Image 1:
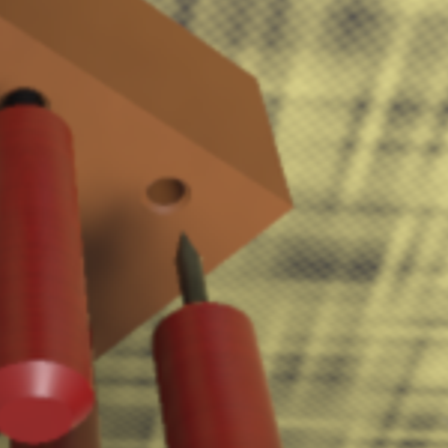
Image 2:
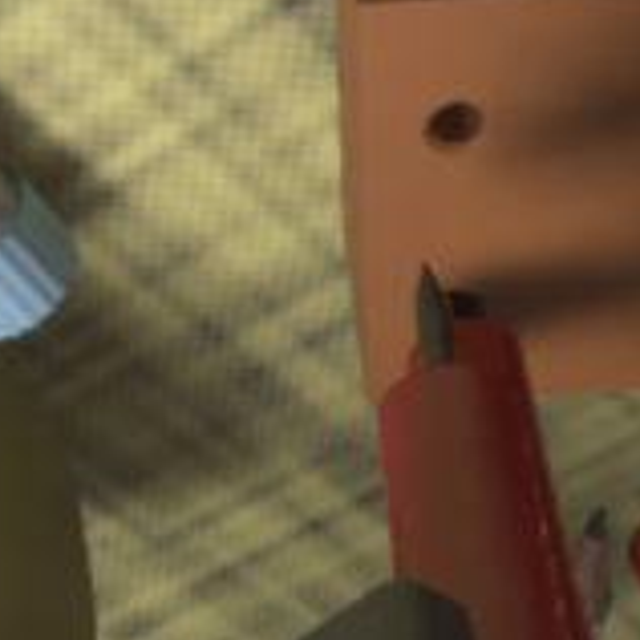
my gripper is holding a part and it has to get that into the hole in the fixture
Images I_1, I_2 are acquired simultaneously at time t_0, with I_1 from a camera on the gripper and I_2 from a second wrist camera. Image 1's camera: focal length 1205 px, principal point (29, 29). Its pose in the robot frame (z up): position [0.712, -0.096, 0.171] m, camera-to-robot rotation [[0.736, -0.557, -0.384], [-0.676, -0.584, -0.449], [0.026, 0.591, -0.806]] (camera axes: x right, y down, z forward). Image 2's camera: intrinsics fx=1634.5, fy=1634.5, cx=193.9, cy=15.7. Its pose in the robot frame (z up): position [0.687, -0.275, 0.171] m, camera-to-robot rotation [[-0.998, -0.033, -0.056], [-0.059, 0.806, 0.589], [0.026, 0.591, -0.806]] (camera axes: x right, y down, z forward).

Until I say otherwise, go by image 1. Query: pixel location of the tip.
(182, 232)
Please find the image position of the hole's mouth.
(166, 195)
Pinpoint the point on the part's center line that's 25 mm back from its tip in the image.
(218, 418)
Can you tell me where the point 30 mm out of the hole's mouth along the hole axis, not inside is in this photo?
(200, 400)
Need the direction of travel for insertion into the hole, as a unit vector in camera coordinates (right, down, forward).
[-0.03, -0.59, 0.81]
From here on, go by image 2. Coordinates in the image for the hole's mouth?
(458, 128)
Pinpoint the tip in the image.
(424, 263)
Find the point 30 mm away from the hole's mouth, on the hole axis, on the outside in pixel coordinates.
(524, 401)
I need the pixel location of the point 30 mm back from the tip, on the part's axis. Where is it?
(475, 588)
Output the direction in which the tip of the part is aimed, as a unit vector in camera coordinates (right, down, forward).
[0.00, -0.60, 0.80]
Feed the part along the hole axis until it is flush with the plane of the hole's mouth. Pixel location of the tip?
(405, 165)
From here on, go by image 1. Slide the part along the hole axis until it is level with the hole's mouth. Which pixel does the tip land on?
(169, 159)
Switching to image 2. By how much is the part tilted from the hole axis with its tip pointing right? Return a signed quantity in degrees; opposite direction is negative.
2
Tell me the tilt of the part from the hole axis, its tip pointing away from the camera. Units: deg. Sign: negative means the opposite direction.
-1
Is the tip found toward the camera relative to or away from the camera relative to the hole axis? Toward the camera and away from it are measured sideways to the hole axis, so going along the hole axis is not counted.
Away
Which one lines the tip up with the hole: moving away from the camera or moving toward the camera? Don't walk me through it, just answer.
Toward
